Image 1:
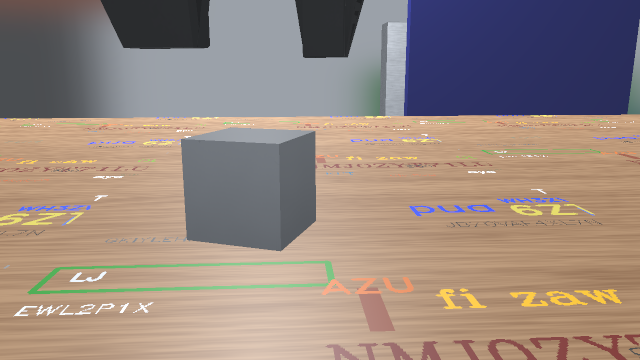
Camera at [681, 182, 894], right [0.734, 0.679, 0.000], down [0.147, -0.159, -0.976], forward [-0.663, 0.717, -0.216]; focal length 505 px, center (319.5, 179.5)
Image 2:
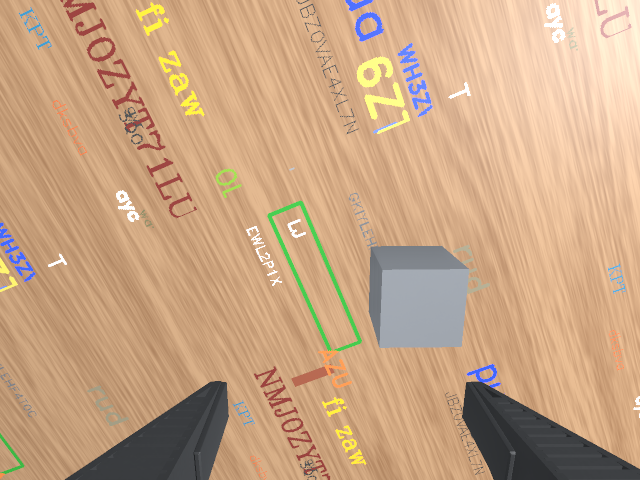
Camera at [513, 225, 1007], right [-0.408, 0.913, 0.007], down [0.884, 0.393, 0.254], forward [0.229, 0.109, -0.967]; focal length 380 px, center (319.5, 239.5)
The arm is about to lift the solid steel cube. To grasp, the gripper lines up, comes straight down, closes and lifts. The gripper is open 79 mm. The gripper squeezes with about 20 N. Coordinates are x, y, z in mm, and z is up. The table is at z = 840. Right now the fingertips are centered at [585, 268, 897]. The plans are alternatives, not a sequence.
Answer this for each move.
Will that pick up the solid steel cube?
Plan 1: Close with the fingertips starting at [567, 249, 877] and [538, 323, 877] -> No
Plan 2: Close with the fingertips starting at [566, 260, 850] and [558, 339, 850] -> Yes
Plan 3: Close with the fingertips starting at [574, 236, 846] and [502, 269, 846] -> No
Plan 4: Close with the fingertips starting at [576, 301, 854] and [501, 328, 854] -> No
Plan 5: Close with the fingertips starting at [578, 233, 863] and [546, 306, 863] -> Yes
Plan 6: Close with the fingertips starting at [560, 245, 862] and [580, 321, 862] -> No
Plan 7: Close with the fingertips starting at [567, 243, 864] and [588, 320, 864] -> No
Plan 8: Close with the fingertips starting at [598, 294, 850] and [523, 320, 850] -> No
